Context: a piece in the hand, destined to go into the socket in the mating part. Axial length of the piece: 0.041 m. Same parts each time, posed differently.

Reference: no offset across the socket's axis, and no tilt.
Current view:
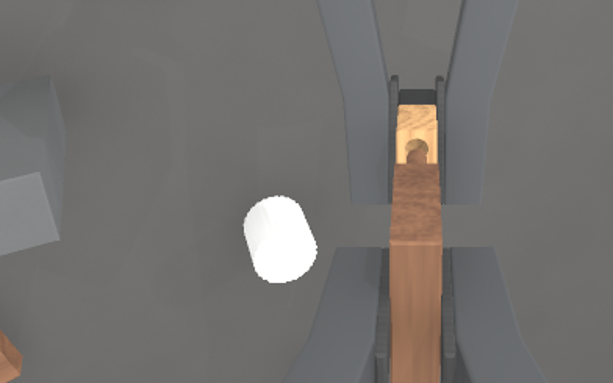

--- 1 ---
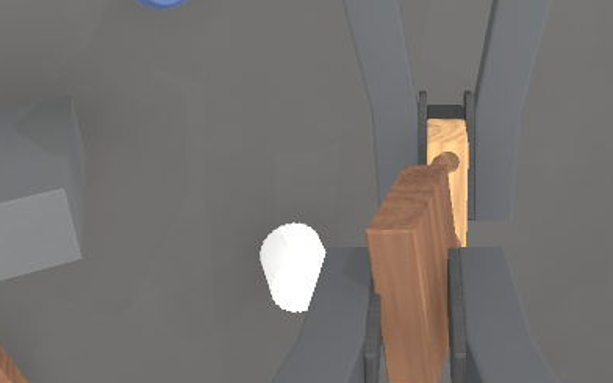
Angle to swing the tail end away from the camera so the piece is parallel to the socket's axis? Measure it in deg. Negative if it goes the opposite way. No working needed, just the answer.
2
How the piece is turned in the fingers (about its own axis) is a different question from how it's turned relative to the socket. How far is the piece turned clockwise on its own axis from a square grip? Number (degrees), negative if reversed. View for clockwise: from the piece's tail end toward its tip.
-8
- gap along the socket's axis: 0.9 mm

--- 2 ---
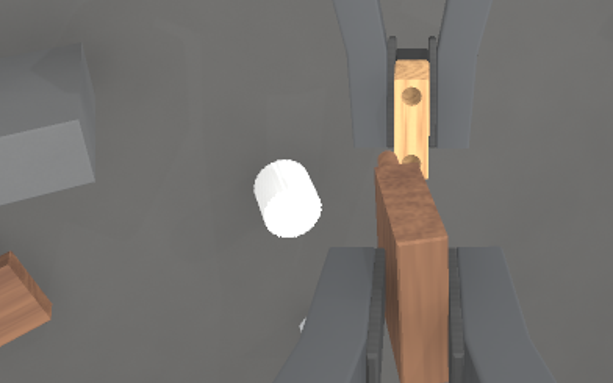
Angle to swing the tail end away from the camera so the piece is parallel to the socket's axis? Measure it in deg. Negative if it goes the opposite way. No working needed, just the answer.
1
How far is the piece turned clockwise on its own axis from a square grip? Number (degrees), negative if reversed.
-2
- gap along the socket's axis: 29.9 mm

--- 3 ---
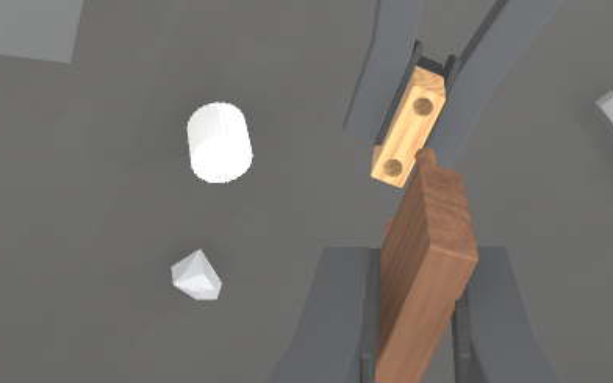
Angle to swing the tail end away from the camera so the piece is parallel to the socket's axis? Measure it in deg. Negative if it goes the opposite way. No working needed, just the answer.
-3
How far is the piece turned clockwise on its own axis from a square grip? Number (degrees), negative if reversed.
21
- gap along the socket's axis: 29.1 mm

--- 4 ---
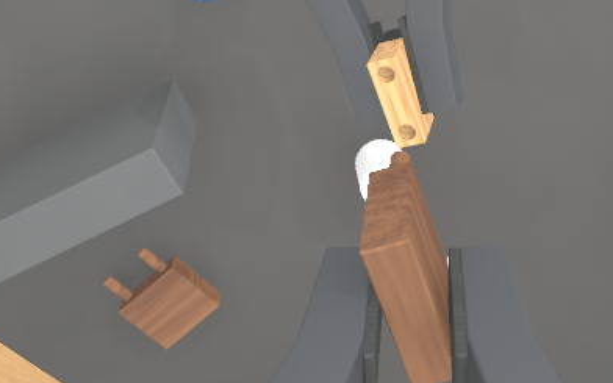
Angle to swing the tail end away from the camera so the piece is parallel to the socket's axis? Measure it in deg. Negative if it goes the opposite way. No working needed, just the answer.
8
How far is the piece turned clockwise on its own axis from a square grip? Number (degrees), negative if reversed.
-18
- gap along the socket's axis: 49.7 mm

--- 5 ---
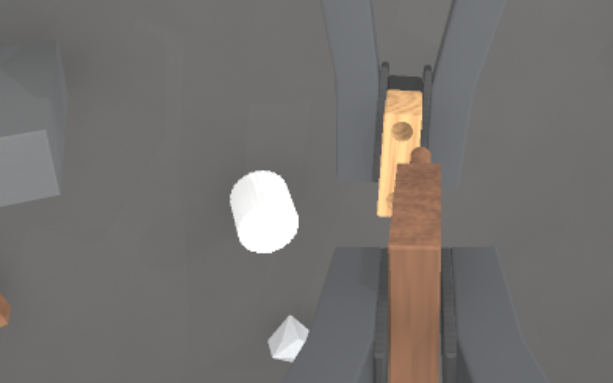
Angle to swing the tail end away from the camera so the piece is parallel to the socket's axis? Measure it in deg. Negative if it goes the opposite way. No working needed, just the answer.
-1
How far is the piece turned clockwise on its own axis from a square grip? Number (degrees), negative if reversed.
0
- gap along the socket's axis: 16.3 mm

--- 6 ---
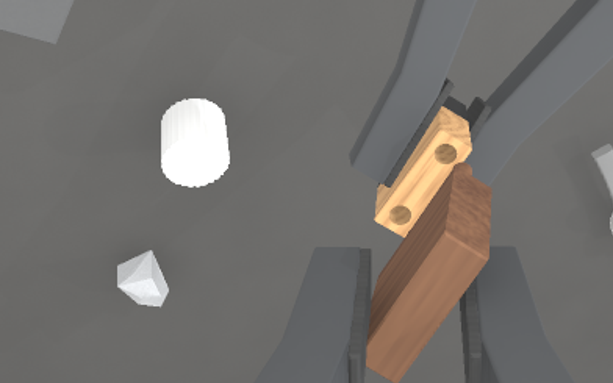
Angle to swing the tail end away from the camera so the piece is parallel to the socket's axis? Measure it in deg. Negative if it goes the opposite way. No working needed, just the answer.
5
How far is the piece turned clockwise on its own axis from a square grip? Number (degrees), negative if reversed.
31
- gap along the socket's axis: 7.1 mm

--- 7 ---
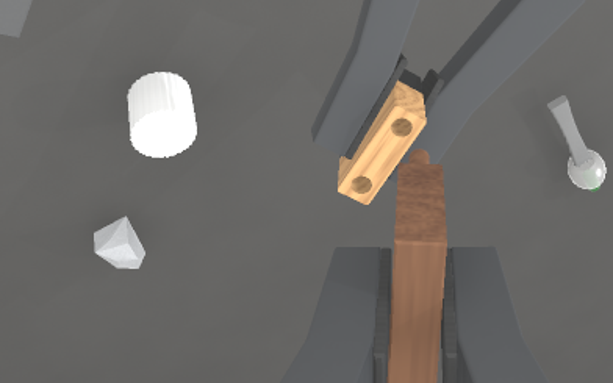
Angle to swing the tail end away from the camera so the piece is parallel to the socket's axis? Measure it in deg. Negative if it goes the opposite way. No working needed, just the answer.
5
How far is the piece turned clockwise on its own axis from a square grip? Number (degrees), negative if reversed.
3
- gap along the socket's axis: 19.9 mm
